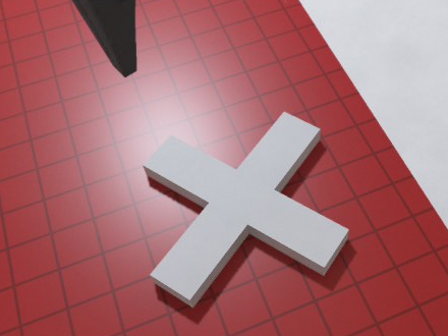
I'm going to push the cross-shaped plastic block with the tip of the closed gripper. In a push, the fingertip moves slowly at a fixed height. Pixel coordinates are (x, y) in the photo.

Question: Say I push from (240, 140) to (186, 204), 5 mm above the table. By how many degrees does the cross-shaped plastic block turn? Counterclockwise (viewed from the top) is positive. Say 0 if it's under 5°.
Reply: 28
